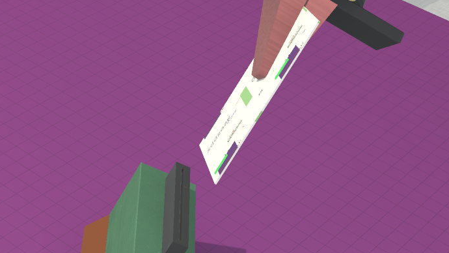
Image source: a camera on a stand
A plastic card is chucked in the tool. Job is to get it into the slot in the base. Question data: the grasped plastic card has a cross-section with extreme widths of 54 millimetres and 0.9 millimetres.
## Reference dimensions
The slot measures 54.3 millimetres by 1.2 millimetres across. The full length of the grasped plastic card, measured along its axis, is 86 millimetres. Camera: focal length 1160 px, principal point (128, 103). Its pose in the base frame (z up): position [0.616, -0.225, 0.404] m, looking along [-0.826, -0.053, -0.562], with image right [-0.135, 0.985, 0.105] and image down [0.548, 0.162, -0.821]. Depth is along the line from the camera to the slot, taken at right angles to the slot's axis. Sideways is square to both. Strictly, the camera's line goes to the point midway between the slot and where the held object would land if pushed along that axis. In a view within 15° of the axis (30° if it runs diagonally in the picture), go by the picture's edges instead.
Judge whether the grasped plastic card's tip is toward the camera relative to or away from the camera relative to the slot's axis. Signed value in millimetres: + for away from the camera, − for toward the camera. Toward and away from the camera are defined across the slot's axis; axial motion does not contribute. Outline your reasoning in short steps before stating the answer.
Tip at (207, 164), slot at (182, 202)
Gap along the axis ≈ 26.2 mm
Pushed straight in, it lands at (182, 202)
Its miss has a component of 0.0 px toward the camera
Scale that way ≈ 1.18 px/mm
Offset = 0.0 / 1.18 = 0.0 mm
So: 0.0
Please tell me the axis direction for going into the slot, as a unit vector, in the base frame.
[0.03, -0.33, -0.94]
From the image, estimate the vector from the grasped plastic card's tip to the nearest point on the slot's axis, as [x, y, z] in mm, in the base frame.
[0.0, 0.0, 0.0]
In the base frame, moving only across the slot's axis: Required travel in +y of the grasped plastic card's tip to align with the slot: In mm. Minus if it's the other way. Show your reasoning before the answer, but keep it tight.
Move right ≈ 0.0 mm, along [0.26, 0.92, -0.31]
Move away from the camera ≈ 0.0 mm, along [-0.97, 0.23, -0.11]
y: 0.0 × 0.92 + 0.0 × 0.23 = 0.0 mm
So: 0.0
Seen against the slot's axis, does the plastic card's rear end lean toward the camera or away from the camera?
Away
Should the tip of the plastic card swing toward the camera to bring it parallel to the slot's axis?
No
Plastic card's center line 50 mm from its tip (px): (263, 74)
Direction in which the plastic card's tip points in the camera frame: [-0.51, 0.83, 0.21]
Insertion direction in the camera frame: [-0.43, 0.74, 0.53]
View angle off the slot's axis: 55°
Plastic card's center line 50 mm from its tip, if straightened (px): (258, 85)
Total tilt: 20°
